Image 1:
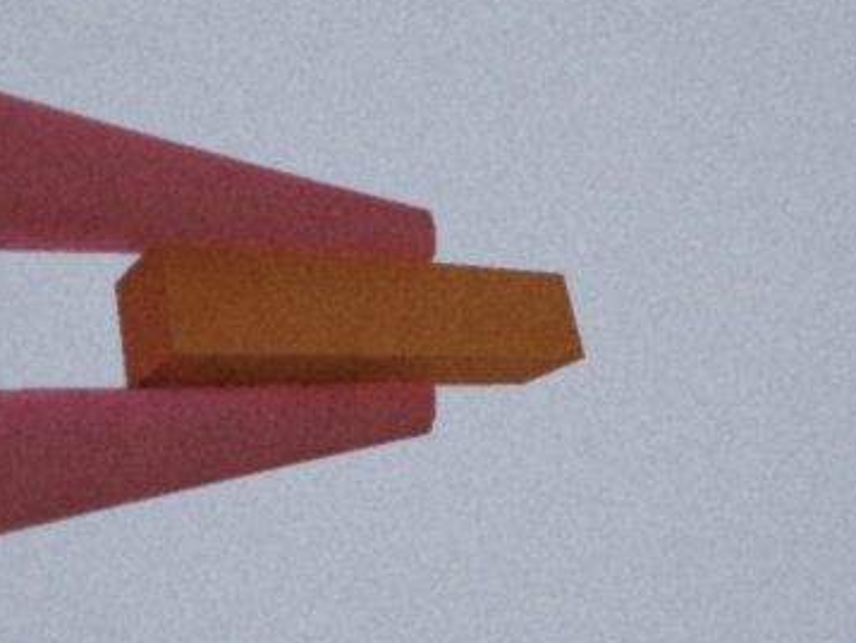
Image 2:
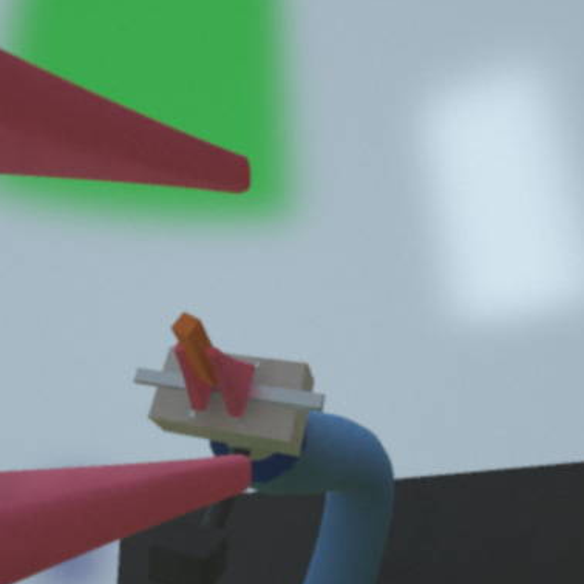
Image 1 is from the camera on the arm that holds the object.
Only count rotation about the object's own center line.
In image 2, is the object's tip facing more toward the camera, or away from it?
Toward
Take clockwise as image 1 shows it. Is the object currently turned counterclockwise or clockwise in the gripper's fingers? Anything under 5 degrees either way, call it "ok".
Counterclockwise
